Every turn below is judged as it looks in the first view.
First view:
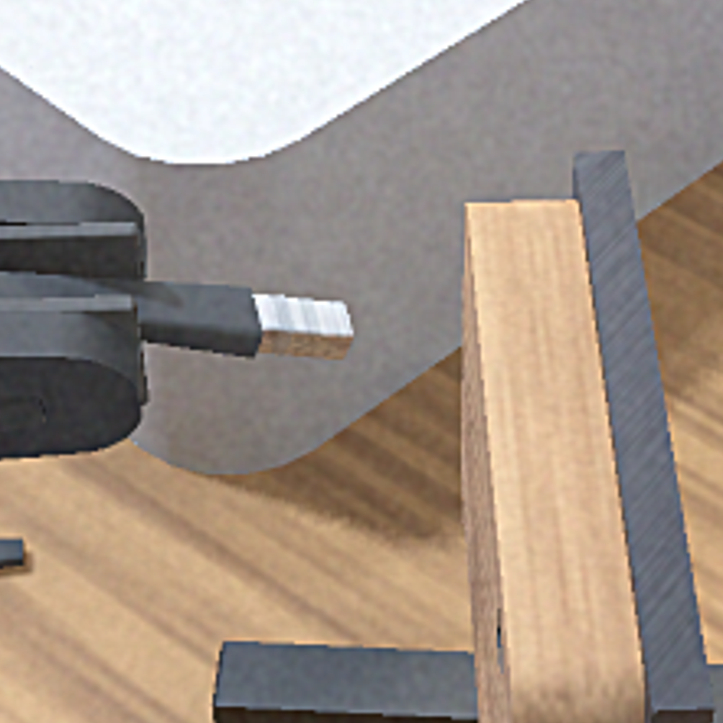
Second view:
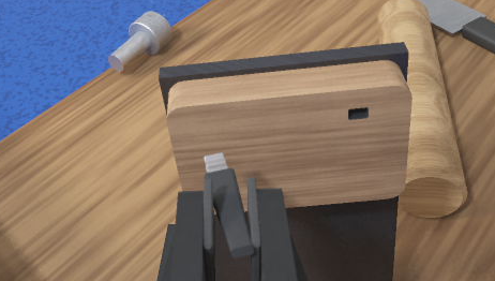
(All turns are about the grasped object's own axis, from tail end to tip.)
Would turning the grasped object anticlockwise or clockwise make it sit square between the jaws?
Clockwise

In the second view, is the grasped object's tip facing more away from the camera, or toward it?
Away
